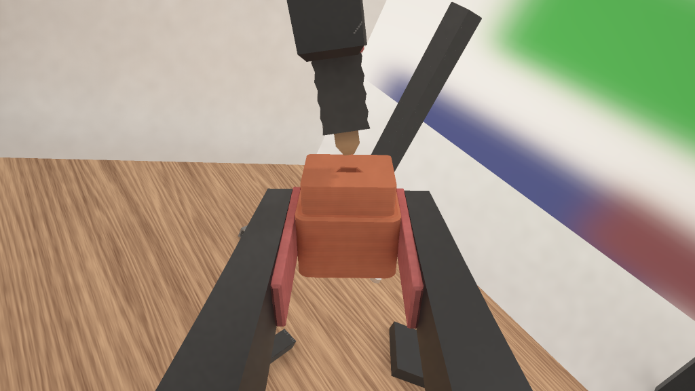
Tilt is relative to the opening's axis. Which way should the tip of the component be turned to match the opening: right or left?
Left
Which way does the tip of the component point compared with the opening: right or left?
Right
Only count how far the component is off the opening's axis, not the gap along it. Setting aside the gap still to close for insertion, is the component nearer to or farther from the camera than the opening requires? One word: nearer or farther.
nearer
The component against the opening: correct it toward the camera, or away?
away
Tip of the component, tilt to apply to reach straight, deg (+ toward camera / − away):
-7.2°
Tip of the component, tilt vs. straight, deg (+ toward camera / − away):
7.2°
